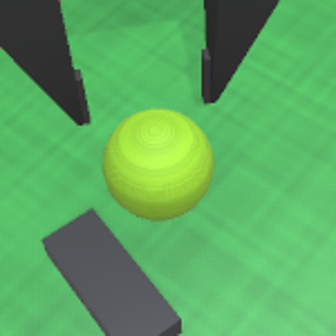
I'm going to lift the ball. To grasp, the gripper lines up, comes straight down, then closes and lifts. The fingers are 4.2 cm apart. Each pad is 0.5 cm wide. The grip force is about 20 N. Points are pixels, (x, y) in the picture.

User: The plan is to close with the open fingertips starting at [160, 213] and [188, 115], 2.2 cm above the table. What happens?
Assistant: It's held firmly, and lifts cleanly.
